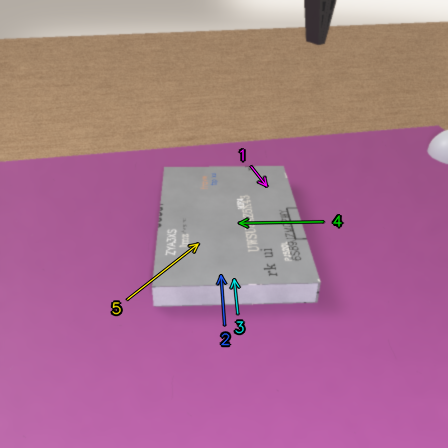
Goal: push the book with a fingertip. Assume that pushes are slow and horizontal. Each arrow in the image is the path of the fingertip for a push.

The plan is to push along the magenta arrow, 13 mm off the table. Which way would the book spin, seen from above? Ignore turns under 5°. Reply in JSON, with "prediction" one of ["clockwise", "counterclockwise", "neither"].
{"prediction": "clockwise"}

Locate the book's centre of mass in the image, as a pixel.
(229, 224)
